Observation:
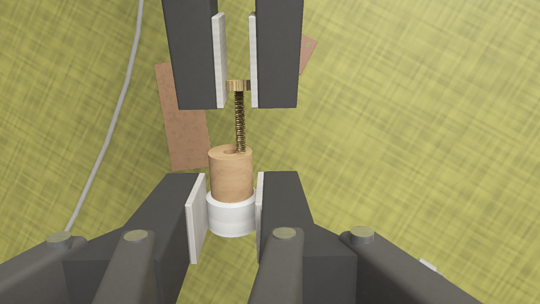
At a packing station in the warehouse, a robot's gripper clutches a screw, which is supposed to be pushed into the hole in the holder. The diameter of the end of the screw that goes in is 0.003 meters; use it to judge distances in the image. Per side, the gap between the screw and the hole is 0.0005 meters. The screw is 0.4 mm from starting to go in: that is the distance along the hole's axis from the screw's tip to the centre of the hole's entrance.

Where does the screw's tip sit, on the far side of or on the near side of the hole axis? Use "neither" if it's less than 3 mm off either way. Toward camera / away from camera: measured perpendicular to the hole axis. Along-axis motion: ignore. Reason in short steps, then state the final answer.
Tip at (241, 152), hole at (230, 151)
Gap along the axis ≈ 0.4 mm
Pushed straight in, it lands at (241, 153)
Its miss has a component of 2.1 px to the near side
Scale that way ≈ 1.29 px/mm
Offset = 2.1 / 1.29 = 1.6 mm
So: neither
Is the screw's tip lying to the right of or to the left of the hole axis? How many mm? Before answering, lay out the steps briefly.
Tip at (241, 152), hole at (230, 151)
Gap along the axis ≈ 0.4 mm
Pushed straight in, it lands at (241, 153)
Its miss has a component of 10.9 px right
Scale that way ≈ 3.55 px/mm
Offset = 10.9 / 3.55 = 3.1 mm
So: Right, 3.1 mm
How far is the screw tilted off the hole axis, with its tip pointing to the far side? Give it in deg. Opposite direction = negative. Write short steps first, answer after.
Tip at (241, 152)
10 mm back along its center line: (239, 116)
If it were straight, that would be at (239, 117)
The difference has a component of 1.8 px to the far side
At about 1.06 px/mm, that's 1.8 / 1.06 = 1.7 mm
Its tail end leans asin(1.7 / 10) = 10° that way, so its tip points to the near side
So: -10
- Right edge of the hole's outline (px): (237, 151)
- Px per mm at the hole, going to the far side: 1.3
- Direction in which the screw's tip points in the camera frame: [0.02, 0.98, 0.20]
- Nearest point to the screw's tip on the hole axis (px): (230, 150)
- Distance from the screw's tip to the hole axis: 3.5 mm
